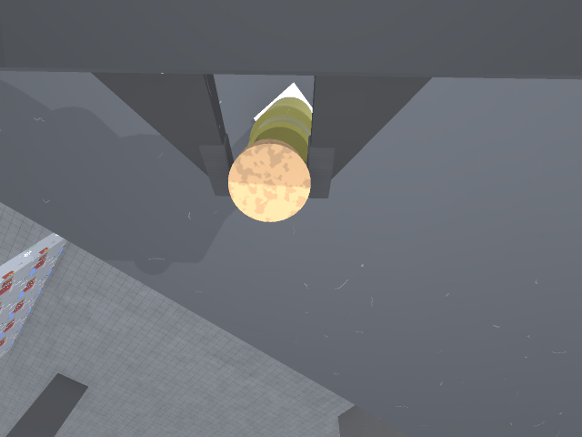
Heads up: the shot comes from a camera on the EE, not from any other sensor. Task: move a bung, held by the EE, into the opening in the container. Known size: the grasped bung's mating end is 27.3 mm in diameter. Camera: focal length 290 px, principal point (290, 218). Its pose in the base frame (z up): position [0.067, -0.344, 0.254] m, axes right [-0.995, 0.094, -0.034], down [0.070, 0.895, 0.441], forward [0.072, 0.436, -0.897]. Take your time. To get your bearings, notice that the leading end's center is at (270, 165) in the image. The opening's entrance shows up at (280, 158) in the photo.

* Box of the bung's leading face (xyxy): [245, 140, 295, 189]
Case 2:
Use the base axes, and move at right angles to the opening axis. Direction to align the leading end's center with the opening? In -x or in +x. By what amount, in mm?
3 mm -x
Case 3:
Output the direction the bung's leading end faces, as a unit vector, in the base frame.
[0.09, -0.01, -1.00]
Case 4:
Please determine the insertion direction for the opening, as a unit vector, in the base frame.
[0.00, 0.00, -1.00]
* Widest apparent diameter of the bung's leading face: 50 px
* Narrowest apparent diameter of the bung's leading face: 48 px
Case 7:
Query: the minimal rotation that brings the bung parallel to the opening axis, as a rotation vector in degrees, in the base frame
[1, 5, 0]
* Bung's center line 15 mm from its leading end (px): (270, 176)
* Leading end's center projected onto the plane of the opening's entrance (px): (273, 158)
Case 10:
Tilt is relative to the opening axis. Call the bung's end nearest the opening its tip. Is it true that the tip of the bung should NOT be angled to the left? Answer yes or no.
yes
